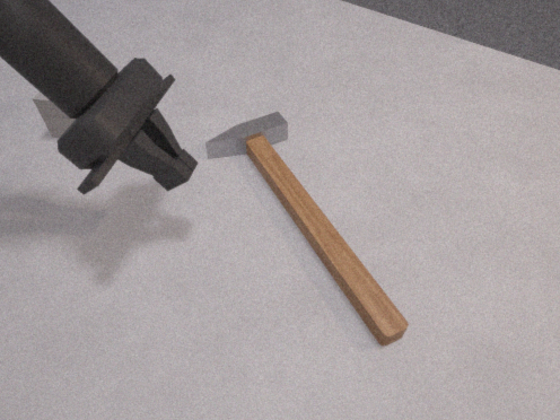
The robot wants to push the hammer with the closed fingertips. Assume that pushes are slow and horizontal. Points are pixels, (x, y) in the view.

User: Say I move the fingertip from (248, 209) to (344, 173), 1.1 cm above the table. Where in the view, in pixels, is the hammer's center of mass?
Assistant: (260, 146)

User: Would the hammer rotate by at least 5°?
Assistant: Yes
